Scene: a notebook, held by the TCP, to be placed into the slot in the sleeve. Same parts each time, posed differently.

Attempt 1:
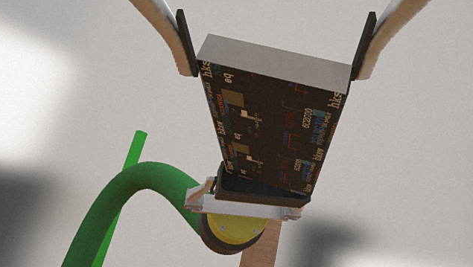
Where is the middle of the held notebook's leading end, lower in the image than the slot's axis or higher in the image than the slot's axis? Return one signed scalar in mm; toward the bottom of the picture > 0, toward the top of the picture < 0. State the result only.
-1.3
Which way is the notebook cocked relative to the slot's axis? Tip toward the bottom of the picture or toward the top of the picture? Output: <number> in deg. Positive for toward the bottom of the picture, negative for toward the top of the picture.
3
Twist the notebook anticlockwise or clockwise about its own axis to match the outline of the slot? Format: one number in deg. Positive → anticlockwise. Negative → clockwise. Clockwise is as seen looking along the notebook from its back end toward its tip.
15
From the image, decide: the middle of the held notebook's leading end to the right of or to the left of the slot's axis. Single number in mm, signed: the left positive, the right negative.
-0.1
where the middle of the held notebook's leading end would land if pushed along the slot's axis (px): (266, 179)

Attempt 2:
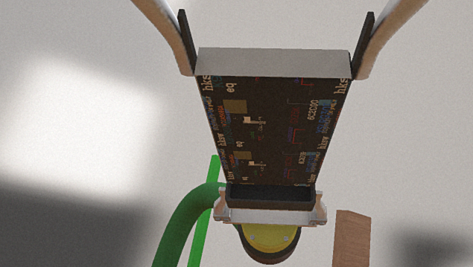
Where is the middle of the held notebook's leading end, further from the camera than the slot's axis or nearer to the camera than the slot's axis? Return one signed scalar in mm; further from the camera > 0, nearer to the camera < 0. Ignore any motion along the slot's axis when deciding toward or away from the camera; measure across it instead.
0.0
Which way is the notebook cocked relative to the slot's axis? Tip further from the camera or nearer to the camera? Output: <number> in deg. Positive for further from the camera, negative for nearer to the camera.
0
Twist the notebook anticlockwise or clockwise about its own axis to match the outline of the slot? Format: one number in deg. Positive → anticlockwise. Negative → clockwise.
0
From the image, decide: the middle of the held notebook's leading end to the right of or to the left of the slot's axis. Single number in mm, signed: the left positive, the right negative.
0.0
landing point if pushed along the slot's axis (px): (270, 187)

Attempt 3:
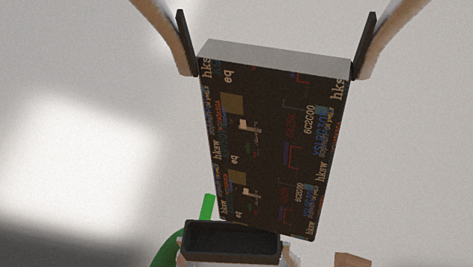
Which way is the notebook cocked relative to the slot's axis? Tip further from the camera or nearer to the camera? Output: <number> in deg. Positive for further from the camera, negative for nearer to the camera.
-10
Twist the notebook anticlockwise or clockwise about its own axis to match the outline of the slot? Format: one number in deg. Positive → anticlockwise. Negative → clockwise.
12
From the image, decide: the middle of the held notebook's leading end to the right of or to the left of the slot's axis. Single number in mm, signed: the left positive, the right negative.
-26.9
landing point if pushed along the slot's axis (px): (268, 233)

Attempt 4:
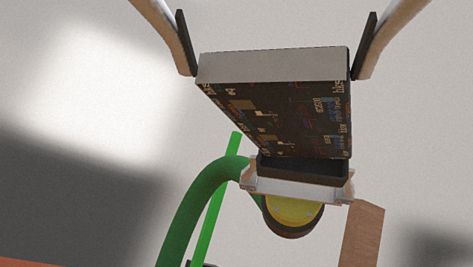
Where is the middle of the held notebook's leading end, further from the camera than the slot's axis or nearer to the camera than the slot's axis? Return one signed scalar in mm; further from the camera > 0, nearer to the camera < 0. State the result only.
3.3
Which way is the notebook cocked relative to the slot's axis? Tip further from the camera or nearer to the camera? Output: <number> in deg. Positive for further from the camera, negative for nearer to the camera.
10
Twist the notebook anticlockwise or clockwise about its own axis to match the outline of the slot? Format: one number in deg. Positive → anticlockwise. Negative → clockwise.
-2
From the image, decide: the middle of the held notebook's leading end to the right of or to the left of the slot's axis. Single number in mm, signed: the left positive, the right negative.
-1.2
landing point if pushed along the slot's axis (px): (305, 155)

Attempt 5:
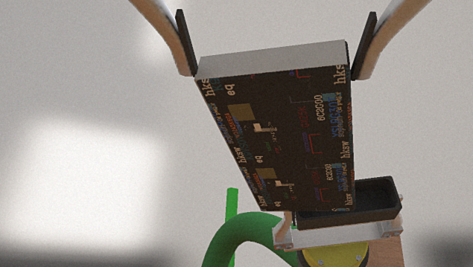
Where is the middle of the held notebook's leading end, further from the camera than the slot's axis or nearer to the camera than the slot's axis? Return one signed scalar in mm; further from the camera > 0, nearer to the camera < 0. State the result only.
-8.9
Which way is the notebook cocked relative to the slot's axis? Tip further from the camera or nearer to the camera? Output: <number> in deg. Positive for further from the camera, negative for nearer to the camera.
-4
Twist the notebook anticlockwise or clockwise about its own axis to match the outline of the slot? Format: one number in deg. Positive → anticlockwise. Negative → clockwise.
9
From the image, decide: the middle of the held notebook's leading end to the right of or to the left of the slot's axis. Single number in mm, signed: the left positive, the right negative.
25.2
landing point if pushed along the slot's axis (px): (306, 202)

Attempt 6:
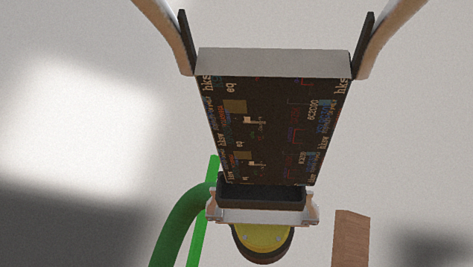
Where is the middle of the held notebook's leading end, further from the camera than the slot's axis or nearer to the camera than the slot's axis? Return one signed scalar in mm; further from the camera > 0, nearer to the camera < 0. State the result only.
0.2
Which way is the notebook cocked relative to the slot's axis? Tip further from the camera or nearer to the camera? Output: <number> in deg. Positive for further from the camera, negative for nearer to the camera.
0
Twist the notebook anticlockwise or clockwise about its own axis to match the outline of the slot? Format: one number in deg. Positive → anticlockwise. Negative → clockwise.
0
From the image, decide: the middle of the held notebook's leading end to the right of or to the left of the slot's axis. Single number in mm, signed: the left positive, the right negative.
-7.7
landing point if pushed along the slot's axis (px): (270, 186)

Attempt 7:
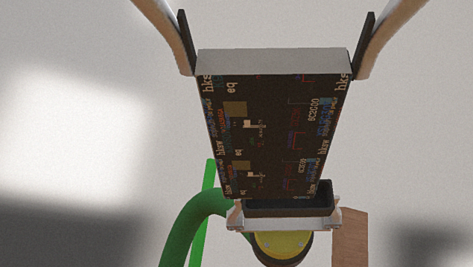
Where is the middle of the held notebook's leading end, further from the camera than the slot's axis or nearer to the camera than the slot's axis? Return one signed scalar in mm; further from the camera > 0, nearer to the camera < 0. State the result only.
-5.5
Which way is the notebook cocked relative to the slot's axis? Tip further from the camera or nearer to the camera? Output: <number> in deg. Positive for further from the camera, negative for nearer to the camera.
-5
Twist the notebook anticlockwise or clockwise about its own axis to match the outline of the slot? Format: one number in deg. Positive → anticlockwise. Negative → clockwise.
0
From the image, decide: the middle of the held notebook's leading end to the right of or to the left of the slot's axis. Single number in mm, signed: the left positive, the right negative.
14.4
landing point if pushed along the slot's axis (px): (268, 199)

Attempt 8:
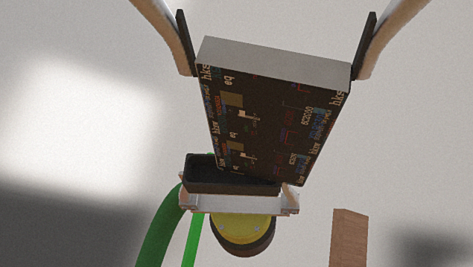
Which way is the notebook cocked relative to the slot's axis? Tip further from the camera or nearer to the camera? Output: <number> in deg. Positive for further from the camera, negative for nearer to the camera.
3
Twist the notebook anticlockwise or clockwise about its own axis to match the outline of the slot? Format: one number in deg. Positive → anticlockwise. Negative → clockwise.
10
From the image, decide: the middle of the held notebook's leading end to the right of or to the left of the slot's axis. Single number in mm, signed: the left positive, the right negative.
-22.4
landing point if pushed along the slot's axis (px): (262, 169)
